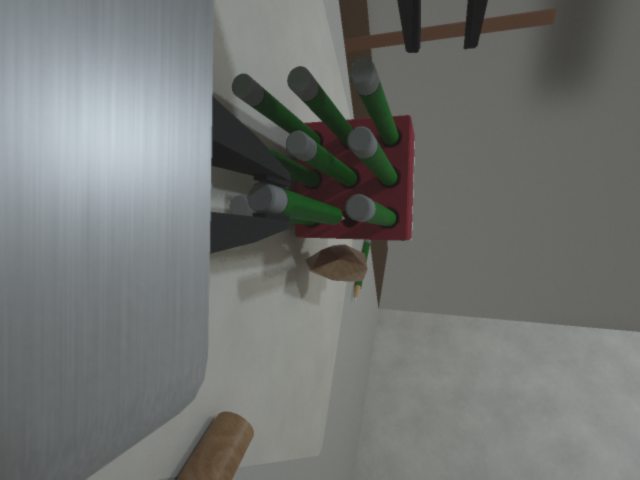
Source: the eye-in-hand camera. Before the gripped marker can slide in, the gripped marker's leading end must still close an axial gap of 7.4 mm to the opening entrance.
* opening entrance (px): (348, 217)
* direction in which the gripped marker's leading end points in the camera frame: [0.29, 0.00, 0.96]
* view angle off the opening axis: 13°
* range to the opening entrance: 29.1 cm
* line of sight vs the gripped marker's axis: 14°
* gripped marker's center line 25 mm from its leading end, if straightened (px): (335, 217)
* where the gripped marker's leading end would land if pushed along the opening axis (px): (345, 218)
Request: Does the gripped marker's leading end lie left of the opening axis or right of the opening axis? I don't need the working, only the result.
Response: left
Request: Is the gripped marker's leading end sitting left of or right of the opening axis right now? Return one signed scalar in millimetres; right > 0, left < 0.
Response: -2.4
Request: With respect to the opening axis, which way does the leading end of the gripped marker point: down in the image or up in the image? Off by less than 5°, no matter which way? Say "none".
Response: none
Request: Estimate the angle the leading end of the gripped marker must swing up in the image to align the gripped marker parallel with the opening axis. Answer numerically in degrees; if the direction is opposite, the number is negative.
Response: 1
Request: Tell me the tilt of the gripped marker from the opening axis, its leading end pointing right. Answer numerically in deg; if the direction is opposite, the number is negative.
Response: -1
